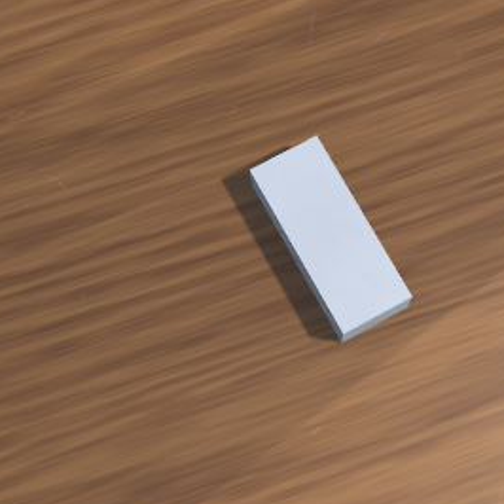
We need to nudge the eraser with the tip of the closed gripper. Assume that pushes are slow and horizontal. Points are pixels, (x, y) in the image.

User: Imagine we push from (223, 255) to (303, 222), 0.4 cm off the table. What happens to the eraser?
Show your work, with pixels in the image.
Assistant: In the image, it goes mostly right.
The center of mass is at (329, 239).
The push's line passes above the center of mass.
Pushing right, above the center of mass, turns it clockwise.
Answer: It slides, and turns clockwise by about 25° (seen from above).
